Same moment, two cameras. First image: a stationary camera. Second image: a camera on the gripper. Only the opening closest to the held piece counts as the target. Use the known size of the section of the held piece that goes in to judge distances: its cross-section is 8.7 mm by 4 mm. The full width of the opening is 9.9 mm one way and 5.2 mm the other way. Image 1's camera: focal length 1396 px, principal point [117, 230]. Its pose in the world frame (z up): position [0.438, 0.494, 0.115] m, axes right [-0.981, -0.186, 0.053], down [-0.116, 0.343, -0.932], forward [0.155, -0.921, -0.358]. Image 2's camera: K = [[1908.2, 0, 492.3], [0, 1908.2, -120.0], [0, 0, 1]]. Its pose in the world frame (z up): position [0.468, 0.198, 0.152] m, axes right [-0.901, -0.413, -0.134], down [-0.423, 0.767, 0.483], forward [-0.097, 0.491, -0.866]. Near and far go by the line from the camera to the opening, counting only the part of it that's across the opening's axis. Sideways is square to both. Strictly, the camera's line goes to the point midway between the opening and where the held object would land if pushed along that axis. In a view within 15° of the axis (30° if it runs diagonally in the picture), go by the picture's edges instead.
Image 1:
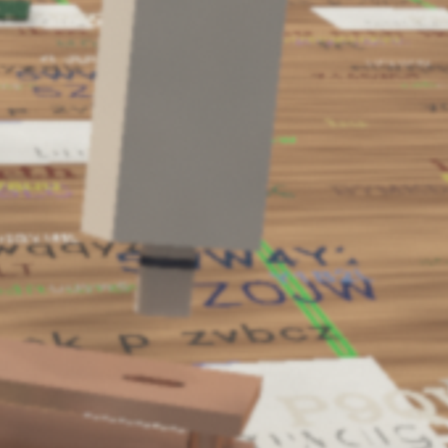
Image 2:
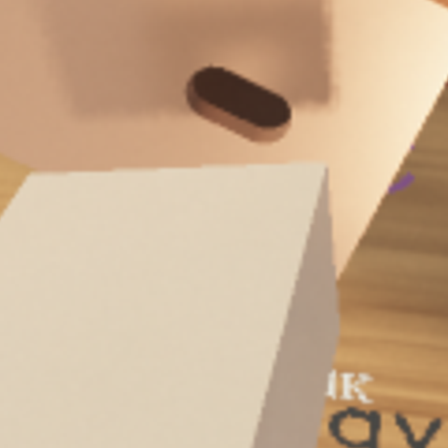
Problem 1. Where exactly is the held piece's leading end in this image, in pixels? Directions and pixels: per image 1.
[162, 315]
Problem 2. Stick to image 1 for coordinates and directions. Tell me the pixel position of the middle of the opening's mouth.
[153, 381]
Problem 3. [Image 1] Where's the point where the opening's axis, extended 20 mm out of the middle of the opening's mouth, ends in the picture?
[168, 251]
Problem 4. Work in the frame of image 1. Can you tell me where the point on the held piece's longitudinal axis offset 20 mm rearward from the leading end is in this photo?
[175, 180]
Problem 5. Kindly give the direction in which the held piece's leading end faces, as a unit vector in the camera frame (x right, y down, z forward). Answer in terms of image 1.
[-0.10, 0.99, 0.07]
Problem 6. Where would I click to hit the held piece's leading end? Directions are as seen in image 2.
[208, 197]
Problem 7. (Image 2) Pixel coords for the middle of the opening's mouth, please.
[238, 105]
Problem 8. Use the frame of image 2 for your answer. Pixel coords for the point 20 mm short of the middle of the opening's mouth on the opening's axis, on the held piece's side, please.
[203, 201]
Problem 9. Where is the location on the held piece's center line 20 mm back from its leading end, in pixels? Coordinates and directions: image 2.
[164, 304]
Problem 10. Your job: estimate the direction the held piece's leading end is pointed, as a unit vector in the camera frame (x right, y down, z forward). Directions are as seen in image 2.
[0.02, -0.23, 0.97]
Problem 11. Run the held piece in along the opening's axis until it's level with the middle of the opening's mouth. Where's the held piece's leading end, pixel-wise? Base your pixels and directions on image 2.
[227, 145]
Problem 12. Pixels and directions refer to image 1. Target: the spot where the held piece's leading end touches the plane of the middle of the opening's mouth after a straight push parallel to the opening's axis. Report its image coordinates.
[154, 386]
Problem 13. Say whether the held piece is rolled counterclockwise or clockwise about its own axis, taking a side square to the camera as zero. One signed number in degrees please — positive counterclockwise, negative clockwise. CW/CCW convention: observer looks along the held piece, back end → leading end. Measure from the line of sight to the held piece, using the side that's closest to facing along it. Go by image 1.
21.8
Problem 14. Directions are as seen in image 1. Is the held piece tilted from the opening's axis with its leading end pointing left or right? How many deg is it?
0.8 degrees right
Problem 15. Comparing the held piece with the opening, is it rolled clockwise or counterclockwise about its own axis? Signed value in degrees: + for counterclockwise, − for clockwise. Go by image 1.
30.3
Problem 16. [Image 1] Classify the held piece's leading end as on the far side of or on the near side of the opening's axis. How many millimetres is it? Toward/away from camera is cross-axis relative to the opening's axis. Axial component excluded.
4.0 mm to the near side
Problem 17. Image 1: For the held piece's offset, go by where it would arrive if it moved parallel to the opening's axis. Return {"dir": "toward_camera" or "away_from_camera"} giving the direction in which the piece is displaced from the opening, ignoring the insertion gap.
{"dir": "toward_camera"}
